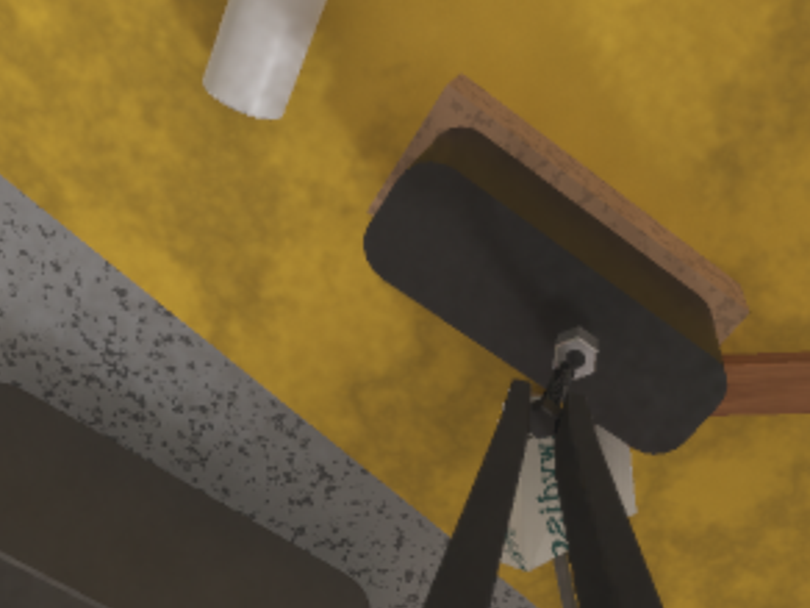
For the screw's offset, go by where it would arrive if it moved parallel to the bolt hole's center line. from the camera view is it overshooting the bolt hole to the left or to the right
to the left
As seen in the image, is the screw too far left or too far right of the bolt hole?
Too far left
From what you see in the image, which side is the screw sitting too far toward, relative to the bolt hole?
The left
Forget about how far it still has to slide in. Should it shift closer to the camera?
Yes
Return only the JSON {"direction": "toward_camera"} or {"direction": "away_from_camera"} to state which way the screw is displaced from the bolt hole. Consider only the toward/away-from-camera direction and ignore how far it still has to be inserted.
{"direction": "away_from_camera"}
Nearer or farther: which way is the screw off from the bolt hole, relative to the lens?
Farther
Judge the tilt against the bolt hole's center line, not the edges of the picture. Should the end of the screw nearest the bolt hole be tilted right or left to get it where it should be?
left
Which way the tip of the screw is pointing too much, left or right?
It points too much to the right.
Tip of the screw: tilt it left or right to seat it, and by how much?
Left by 9°
